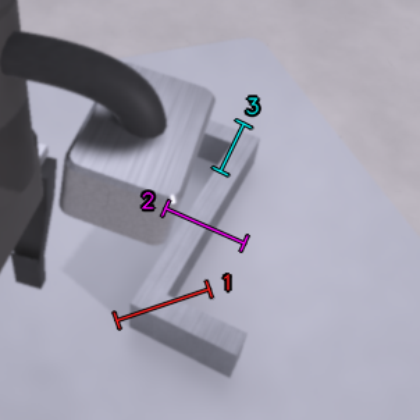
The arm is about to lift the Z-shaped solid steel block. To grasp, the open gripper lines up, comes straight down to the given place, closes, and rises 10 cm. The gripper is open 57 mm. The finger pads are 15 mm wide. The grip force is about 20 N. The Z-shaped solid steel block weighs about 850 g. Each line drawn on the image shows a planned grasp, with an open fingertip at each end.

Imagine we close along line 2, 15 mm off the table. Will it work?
Yes.
